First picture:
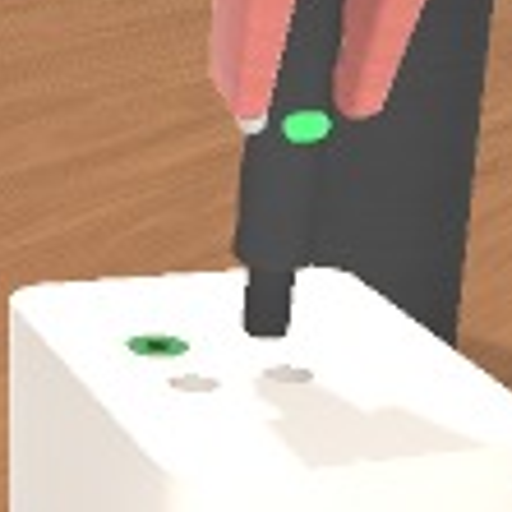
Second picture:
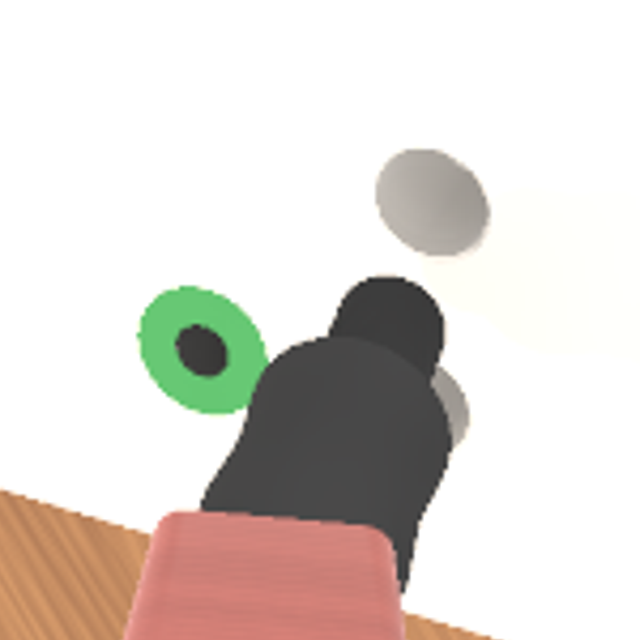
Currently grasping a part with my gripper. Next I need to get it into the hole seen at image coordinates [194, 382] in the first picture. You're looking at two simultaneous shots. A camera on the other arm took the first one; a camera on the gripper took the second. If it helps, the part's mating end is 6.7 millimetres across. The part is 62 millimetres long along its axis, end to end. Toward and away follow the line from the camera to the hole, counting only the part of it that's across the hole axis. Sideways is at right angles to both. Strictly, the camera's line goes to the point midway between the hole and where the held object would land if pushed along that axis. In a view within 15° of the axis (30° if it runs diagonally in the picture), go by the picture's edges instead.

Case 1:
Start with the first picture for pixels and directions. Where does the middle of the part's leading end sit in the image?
(264, 329)

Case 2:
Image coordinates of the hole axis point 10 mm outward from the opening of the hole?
(197, 315)

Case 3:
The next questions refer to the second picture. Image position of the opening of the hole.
(412, 408)

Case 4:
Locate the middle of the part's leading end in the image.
(393, 322)

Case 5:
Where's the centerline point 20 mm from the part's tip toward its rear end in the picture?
(315, 512)

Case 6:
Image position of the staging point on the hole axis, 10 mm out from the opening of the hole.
(360, 492)

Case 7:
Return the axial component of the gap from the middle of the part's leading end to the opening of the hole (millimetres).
7.1 mm

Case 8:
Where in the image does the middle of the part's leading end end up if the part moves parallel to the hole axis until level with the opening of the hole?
(429, 268)

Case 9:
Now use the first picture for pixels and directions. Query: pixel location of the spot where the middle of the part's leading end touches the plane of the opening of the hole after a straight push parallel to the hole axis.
(262, 376)

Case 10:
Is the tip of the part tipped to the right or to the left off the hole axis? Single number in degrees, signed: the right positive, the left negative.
-2

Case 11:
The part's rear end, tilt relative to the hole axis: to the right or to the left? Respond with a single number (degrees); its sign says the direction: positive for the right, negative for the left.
2

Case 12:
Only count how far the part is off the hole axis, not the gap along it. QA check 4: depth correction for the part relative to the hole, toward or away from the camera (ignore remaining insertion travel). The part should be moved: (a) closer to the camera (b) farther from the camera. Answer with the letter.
a

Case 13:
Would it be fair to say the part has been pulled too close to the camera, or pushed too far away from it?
pushed

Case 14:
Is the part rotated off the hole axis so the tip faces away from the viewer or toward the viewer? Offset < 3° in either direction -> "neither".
away

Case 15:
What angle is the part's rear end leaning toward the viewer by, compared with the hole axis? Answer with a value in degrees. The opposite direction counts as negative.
6

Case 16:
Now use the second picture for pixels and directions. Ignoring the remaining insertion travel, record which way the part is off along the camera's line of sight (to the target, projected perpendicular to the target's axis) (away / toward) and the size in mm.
Toward, 9.4 mm

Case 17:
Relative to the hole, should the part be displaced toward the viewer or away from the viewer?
Away from the viewer
